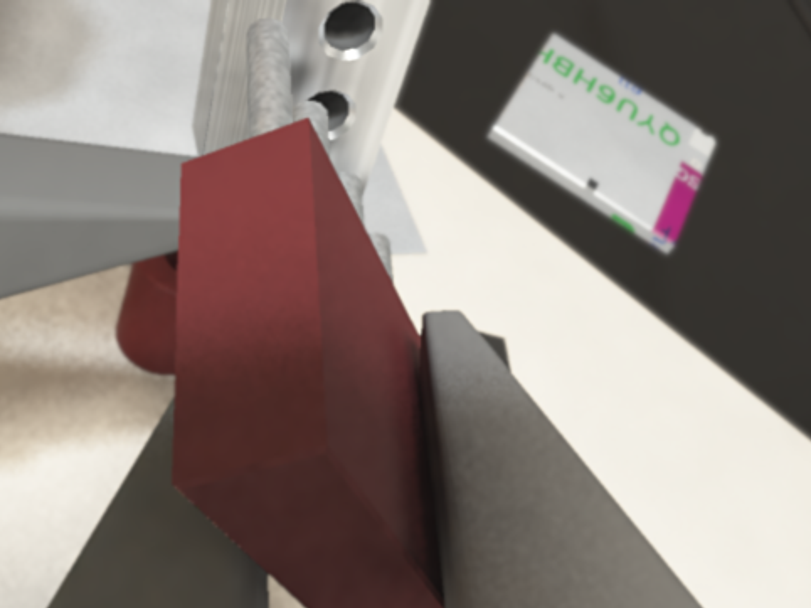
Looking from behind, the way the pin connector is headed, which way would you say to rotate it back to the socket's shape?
Clockwise.

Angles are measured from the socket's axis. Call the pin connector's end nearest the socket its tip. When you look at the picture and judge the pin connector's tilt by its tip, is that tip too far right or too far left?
The tip is too far right.

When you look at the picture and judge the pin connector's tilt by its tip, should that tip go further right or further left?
The tip should go further left.

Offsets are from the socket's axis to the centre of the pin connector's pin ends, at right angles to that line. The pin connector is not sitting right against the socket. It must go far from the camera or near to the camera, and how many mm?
Far from the camera, by 2 mm.

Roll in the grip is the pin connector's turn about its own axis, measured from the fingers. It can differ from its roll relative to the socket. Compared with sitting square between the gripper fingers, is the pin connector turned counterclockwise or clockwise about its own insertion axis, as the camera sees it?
Counterclockwise

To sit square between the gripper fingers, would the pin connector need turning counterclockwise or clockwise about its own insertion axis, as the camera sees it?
Clockwise

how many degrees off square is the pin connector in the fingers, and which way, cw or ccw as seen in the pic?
18.5° ccw

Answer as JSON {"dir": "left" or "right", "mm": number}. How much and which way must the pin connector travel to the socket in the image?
{"dir": "left", "mm": 1}
